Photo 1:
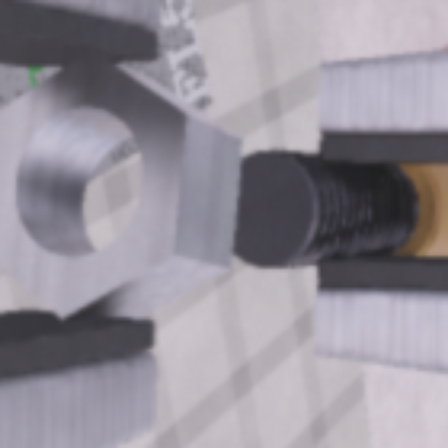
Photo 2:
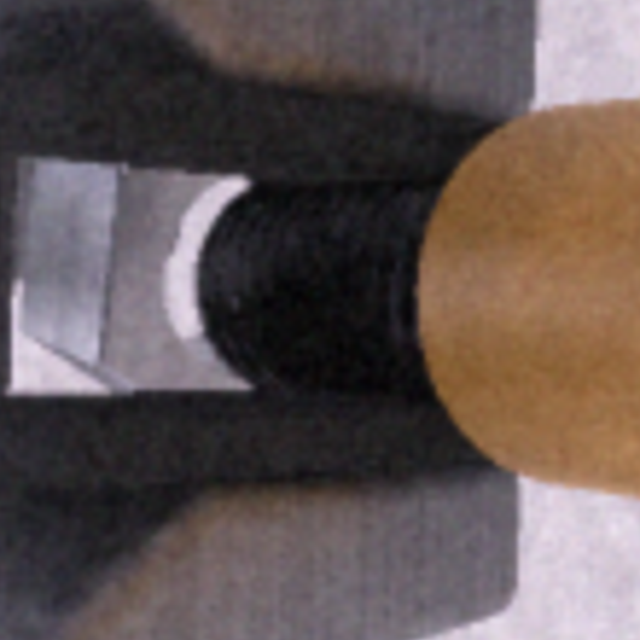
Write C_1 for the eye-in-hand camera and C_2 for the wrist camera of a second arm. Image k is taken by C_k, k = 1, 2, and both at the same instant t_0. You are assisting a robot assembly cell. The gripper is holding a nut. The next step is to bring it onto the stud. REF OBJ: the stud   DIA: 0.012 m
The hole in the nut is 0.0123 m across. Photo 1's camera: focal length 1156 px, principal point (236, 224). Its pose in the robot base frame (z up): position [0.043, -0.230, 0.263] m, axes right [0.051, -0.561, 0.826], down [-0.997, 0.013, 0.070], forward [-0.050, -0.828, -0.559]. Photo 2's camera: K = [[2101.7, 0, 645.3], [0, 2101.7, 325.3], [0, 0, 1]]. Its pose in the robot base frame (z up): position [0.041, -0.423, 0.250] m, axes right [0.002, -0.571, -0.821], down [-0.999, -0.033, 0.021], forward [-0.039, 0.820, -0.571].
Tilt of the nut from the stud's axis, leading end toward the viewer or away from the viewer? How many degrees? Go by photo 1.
5° away
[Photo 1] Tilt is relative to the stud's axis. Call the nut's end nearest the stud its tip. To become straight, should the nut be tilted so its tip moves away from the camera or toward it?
It should be tilted so its tip moves toward the camera.
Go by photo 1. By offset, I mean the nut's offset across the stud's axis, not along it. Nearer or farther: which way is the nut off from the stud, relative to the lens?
Farther
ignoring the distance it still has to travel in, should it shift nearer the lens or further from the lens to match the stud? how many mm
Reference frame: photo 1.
nearer the lens, 5 mm
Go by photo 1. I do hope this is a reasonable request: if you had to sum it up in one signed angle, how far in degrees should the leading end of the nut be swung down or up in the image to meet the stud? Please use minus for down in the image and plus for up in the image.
+9°
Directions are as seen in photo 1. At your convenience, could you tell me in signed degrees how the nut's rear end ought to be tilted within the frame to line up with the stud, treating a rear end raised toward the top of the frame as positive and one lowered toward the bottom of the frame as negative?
-9°
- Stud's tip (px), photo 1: (263, 209)
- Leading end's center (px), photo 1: (141, 202)
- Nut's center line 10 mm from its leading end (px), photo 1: (78, 182)
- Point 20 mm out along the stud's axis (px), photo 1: (139, 210)
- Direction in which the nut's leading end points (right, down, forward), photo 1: [0.44, 0.15, 0.89]
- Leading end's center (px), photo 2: (260, 273)
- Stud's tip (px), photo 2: (294, 285)
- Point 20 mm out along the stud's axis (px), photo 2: (135, 279)
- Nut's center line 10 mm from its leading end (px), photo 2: (175, 244)
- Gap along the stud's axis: 13 mm
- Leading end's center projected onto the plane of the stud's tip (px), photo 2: (375, 276)
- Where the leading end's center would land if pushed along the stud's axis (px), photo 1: (222, 202)
